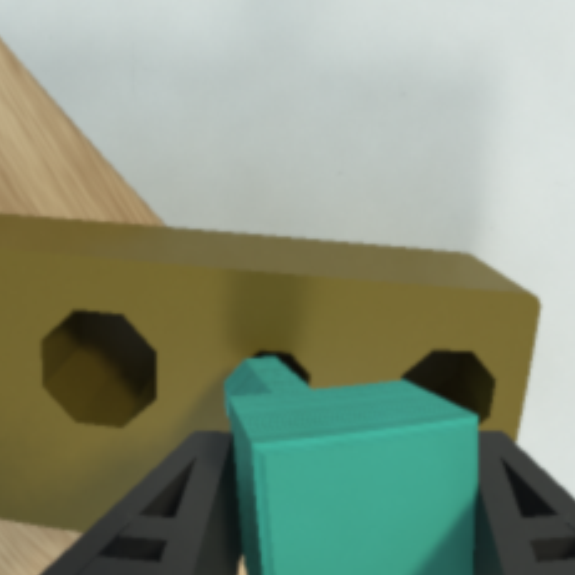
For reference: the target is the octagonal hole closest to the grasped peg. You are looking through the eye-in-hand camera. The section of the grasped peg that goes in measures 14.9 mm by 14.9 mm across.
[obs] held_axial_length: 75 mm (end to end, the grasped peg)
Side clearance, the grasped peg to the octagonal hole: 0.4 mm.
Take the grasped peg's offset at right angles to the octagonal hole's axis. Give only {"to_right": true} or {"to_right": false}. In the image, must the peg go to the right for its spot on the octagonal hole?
{"to_right": true}

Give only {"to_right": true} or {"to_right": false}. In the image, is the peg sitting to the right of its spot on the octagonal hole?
{"to_right": false}

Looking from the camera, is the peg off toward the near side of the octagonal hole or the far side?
Near side

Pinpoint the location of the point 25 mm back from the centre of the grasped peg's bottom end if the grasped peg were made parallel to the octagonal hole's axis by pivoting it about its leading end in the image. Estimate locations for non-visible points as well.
(256,447)

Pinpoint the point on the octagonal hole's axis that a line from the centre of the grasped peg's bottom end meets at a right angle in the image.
(271,401)

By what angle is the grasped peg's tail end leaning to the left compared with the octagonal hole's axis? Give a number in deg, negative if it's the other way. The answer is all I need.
-9.7

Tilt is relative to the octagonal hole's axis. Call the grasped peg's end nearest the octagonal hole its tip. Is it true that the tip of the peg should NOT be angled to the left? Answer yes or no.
yes

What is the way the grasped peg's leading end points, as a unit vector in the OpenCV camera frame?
[-0.27, 0.00, 0.96]

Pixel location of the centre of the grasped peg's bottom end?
(261,393)

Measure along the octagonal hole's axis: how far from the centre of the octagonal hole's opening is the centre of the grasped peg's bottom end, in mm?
8 mm

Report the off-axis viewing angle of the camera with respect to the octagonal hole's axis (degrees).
21.0 degrees

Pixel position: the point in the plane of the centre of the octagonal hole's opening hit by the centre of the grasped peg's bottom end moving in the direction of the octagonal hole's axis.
(262,379)

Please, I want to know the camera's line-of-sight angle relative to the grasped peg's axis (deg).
14.3 degrees

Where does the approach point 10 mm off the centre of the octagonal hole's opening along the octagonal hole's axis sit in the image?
(271,404)

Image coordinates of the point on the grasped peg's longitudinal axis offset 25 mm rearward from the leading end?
(283,422)

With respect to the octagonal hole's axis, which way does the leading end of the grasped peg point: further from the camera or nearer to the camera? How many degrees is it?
Further, 10.8 degrees

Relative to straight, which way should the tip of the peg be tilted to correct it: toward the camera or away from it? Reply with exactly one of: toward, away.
toward

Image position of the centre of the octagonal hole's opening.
(272,386)
